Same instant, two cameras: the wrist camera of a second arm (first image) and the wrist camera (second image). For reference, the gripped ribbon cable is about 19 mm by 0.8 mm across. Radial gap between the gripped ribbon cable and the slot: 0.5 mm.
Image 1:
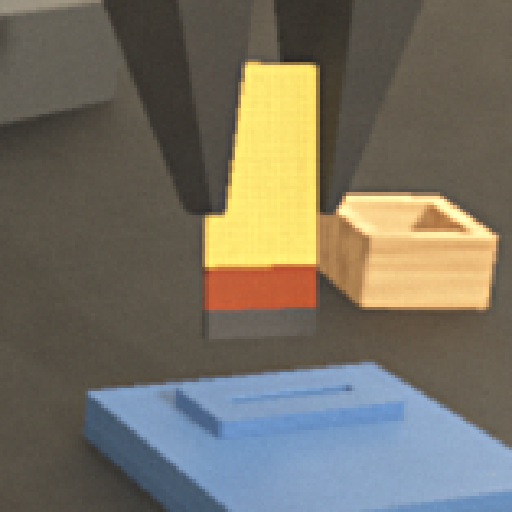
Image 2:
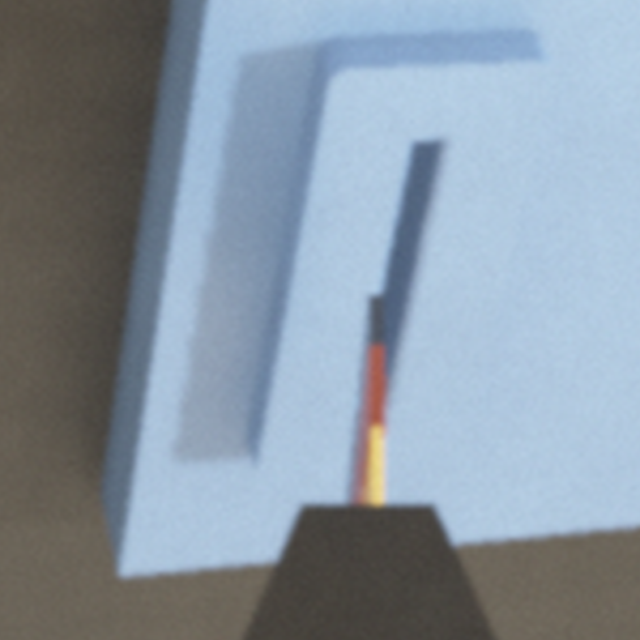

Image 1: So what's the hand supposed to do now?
Swing the gripped ribbon cable's tail end 6.5° right and 13.4° to the near side, pivoting on its tip. Roll it 3.5° clockwise, as seen from its tail end. Move the gripped ribbon cable 5 mm right and 1 mm to the near side. Then push it straight in.
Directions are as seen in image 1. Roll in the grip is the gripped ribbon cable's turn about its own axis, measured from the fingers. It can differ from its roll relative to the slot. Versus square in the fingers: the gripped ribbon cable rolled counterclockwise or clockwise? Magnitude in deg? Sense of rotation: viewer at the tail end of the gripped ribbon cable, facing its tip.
5.4° clockwise
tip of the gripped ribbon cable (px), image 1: [260, 336]
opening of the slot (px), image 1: [291, 393]
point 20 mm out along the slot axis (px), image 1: [308, 257]
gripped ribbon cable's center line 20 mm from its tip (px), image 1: [261, 193]
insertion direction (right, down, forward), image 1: [-0.08, 0.98, 0.20]
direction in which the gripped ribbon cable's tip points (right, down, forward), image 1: [-0.01, 1.00, -0.05]
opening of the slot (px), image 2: [399, 280]
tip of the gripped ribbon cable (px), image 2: [360, 429]
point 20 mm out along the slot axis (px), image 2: [503, 556]
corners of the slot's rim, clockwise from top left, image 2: [413, 144], [445, 142], [387, 407], [356, 409]
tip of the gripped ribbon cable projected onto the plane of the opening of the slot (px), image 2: [327, 333]
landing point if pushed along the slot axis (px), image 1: [255, 385]
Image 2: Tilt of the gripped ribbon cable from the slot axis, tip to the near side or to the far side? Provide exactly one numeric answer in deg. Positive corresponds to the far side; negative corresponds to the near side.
8.2
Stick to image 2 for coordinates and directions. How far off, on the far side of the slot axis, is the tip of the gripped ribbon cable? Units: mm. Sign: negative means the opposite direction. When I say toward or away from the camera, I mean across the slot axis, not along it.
2
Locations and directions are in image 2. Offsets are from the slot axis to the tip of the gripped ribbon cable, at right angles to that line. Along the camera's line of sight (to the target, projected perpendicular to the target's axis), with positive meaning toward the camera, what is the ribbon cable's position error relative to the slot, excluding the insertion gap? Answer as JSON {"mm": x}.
{"mm": -2}
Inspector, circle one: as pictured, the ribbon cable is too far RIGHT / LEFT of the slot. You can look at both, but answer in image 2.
Left
